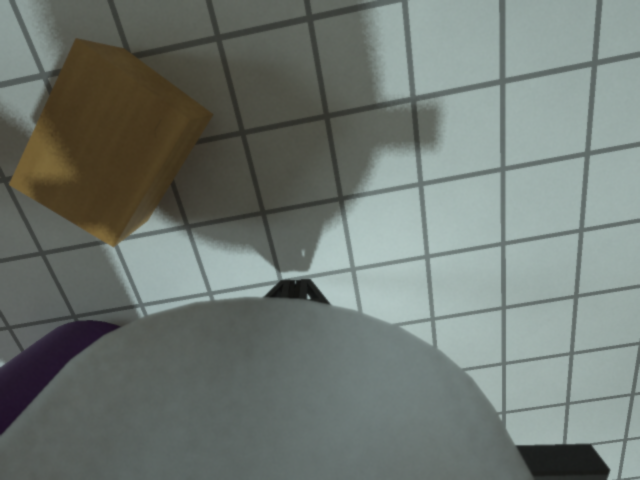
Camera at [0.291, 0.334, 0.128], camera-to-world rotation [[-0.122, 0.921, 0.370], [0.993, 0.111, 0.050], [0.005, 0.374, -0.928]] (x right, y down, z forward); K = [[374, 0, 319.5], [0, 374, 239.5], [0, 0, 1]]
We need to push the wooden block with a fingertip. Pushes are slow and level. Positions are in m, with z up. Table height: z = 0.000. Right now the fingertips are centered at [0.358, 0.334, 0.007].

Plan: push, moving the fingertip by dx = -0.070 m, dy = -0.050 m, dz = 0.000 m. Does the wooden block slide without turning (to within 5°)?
No.
